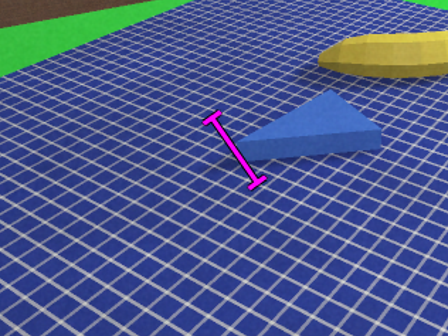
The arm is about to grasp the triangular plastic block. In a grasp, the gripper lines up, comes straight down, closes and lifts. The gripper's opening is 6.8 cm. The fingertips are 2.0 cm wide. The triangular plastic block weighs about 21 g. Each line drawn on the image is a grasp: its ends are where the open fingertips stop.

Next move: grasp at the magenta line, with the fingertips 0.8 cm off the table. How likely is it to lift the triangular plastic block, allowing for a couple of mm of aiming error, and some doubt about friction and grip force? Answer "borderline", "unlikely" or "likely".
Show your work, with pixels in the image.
Open fingertips: [212, 117] and [257, 182]
Way in: clear.
The fingers overlap it by 0.5 cm from their tips.
Width at the pads: 0.5 cm
Once gripped, the pads press on it about 20° from head-on.
Weight: about 21 g
Center of mass: [317, 128], 4.3 cm horizontally from the middle of where it's gripped
The pads can hold that.
Answer: likely
